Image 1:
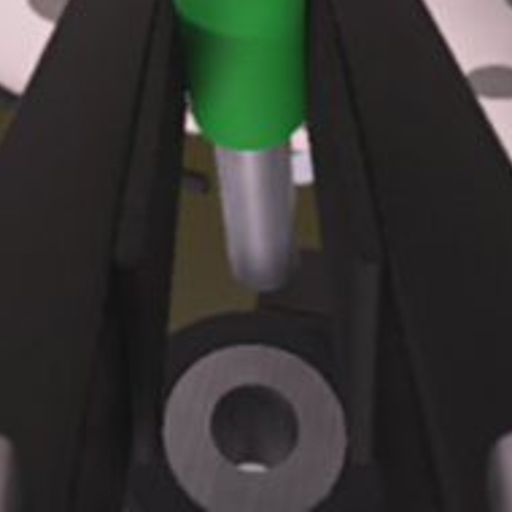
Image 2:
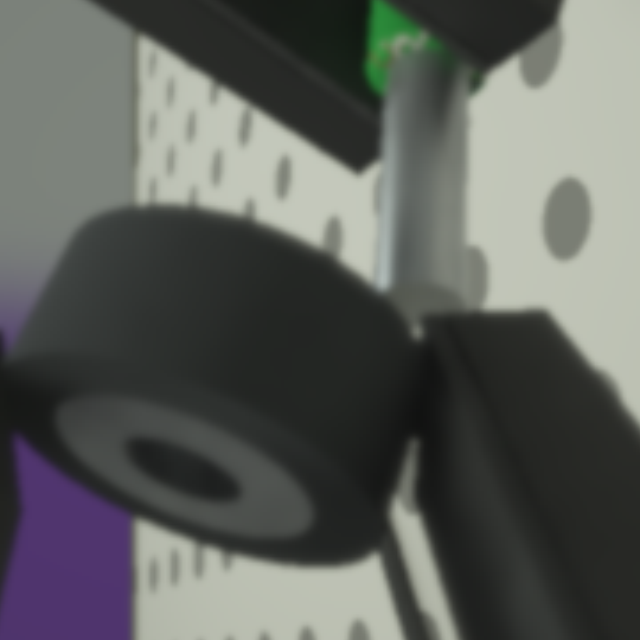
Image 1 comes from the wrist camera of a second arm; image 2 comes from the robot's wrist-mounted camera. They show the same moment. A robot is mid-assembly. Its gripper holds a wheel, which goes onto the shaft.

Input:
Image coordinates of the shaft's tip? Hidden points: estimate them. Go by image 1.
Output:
x=264, y=258
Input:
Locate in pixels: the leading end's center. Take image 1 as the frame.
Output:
x=254, y=425
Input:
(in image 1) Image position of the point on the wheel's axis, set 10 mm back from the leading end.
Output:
x=251, y=490
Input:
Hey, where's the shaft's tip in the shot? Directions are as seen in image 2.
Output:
x=418, y=306
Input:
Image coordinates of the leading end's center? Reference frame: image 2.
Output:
x=244, y=320
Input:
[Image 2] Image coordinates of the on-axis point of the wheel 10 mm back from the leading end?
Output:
x=196, y=436
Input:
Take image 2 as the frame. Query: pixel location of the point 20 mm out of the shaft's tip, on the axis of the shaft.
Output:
x=408, y=549
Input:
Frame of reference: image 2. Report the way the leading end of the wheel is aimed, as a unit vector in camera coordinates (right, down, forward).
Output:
[0.36, -0.77, 0.53]
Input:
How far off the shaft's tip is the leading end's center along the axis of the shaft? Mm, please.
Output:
5.9 mm
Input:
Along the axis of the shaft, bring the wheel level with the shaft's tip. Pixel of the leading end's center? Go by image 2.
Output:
x=254, y=253
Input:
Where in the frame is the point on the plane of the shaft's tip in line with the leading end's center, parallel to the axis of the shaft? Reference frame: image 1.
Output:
x=250, y=396
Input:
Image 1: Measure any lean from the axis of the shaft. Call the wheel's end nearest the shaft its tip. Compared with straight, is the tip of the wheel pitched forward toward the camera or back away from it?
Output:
The tip is pitched back away from the camera.
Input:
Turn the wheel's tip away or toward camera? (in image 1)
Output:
toward
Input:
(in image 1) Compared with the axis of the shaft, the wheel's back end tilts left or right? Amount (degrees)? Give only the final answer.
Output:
6.1 degrees left
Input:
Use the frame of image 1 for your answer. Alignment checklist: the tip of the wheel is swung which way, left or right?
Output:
right
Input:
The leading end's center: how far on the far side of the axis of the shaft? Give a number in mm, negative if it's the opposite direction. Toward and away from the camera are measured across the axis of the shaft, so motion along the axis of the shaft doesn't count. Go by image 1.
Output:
-14.2
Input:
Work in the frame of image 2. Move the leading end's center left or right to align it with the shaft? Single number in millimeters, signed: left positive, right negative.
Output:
-13.3
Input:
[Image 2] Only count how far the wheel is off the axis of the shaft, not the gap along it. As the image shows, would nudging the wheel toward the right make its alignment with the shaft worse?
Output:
No
